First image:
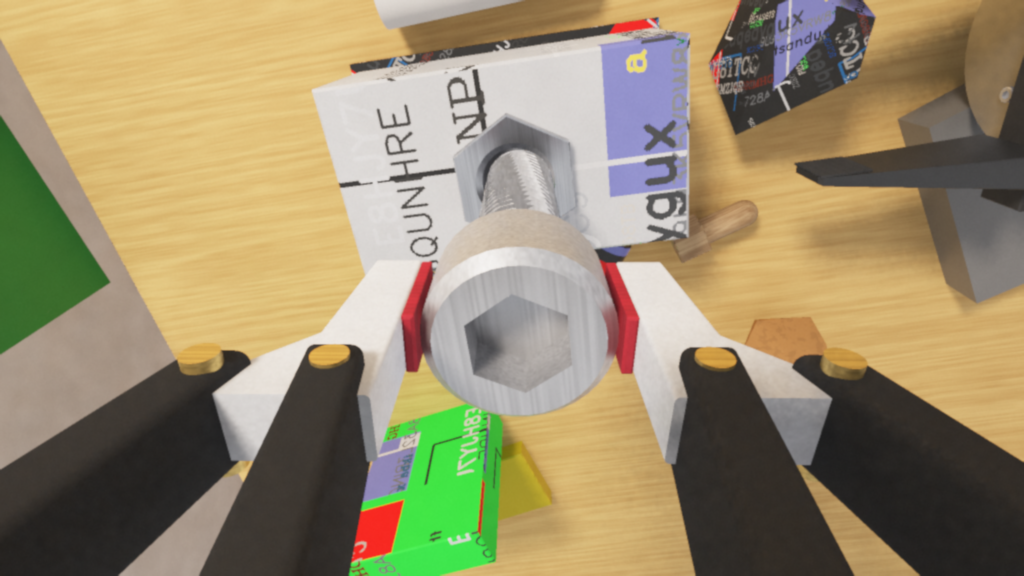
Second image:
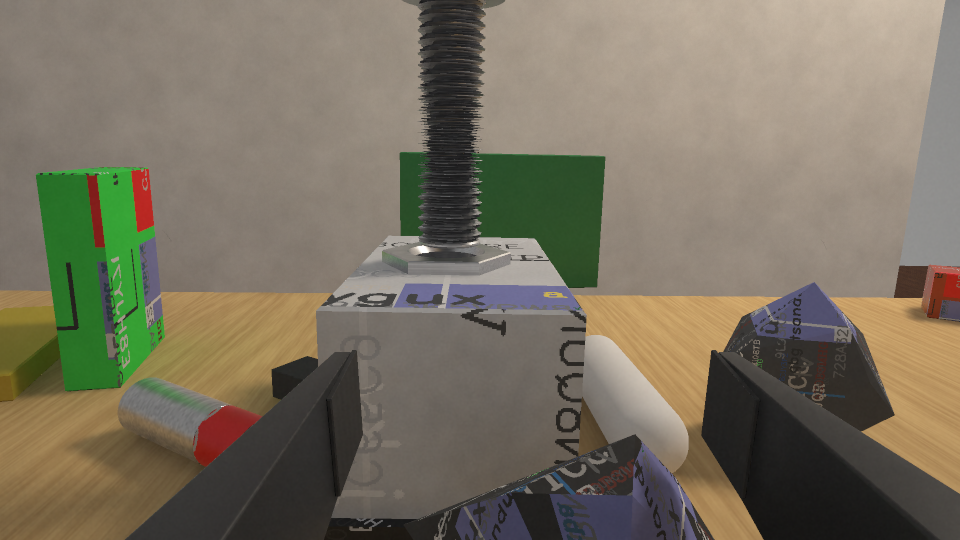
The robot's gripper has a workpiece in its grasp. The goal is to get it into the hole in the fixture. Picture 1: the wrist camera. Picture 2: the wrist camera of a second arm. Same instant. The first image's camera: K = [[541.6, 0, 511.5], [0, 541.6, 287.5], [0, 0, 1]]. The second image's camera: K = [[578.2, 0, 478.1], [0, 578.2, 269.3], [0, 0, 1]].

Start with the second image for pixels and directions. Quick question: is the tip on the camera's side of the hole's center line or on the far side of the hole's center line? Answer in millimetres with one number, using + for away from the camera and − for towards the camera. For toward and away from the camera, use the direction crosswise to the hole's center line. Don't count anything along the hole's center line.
-1

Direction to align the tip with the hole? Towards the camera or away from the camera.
Away

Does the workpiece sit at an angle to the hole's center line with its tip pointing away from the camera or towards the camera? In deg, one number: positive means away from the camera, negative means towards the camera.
0
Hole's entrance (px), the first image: [515, 183]
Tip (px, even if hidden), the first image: [519, 181]
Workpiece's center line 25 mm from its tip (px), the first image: [519, 208]
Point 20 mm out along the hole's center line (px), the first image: [514, 203]
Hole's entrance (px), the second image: [446, 250]
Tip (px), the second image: [449, 243]
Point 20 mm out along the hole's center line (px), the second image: [447, 187]
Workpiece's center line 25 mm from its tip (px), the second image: [450, 162]
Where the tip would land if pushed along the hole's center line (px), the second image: [449, 251]
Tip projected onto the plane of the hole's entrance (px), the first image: [519, 179]
